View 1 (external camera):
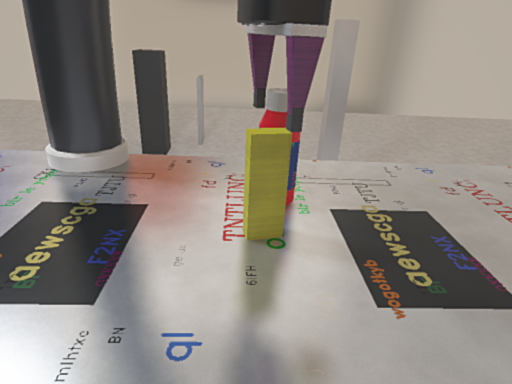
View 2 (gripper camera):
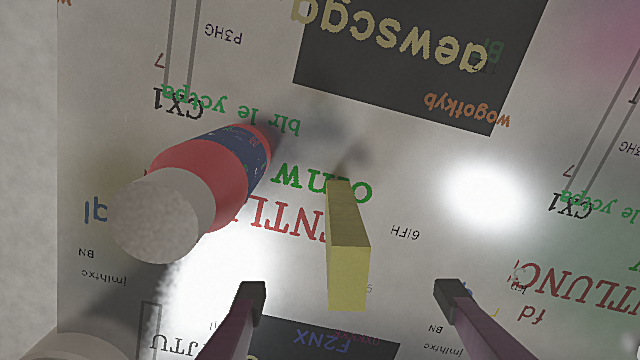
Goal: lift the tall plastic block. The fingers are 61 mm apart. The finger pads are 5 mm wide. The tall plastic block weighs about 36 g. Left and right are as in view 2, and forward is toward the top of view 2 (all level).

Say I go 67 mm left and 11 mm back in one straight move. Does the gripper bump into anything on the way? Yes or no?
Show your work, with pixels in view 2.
Path of the gripper's tip: (349, 287) to (170, 311)
Height above the table: 96 mm to 96 mm
Nothing is in the way.
Answer: No
